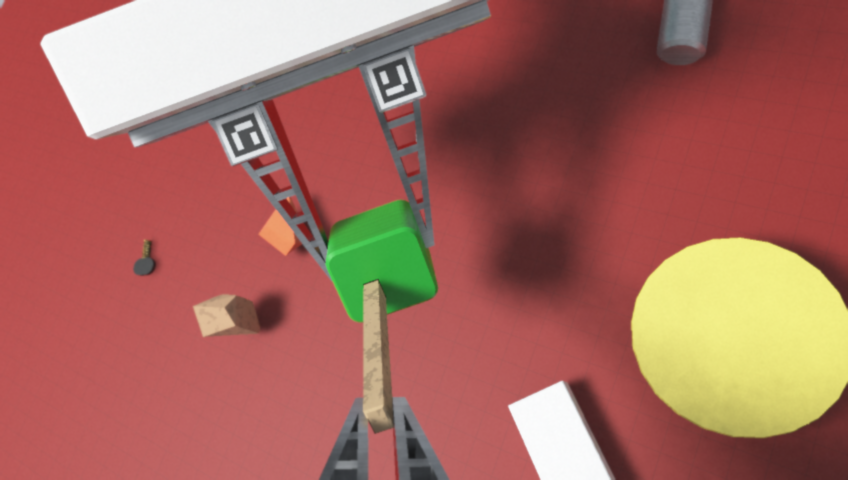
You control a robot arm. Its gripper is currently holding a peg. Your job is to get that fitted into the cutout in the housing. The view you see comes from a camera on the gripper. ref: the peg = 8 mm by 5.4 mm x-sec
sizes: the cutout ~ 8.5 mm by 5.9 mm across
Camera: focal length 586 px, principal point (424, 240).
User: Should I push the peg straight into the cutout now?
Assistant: Yes. It's lined up and straight, so slide it straight in.

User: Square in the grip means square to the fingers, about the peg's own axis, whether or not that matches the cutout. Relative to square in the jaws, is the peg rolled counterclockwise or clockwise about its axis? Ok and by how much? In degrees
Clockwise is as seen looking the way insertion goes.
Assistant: Counterclockwise, 22°

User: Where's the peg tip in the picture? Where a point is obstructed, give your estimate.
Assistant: (374, 291)

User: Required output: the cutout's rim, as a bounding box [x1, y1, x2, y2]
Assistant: [362, 278, 386, 303]

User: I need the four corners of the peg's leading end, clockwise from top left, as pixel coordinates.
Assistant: (365, 285), (377, 281), (383, 297), (372, 301)

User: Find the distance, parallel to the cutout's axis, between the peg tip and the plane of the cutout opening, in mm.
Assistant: 0.2 mm

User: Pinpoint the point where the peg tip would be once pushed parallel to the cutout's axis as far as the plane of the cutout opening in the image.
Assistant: (374, 291)

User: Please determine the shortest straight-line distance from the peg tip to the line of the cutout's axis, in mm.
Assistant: 0.0 mm
